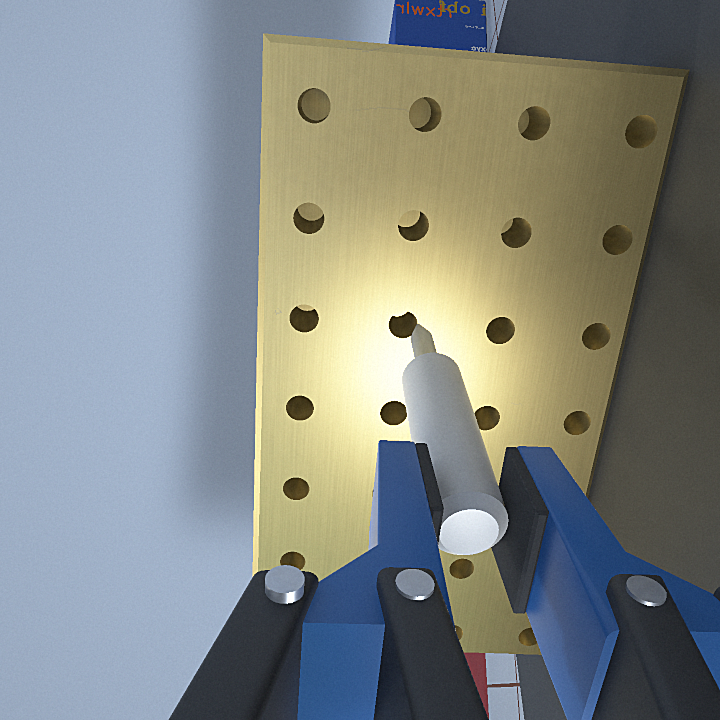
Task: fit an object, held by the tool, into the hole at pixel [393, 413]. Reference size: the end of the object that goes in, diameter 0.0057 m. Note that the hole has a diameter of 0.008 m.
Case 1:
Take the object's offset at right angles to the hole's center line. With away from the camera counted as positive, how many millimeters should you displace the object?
25.1 mm
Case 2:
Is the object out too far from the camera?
No
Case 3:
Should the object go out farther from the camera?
Yes
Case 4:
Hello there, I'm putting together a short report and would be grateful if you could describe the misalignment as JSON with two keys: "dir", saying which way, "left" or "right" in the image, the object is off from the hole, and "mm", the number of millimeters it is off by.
{"dir": "right", "mm": 12.5}
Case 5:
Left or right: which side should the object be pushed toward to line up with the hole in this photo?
left
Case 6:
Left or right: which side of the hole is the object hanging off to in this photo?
right
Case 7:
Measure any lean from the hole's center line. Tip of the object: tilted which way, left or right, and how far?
2° to the right
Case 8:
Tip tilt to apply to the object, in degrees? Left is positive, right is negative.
+2°
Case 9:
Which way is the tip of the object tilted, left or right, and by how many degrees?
Right, 2 degrees
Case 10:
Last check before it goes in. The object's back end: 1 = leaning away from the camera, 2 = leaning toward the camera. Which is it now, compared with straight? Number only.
1
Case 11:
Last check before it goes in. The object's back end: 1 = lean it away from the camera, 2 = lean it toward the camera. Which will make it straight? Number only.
2
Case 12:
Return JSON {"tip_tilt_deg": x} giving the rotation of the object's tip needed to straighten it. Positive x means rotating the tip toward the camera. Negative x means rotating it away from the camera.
{"tip_tilt_deg": -6}
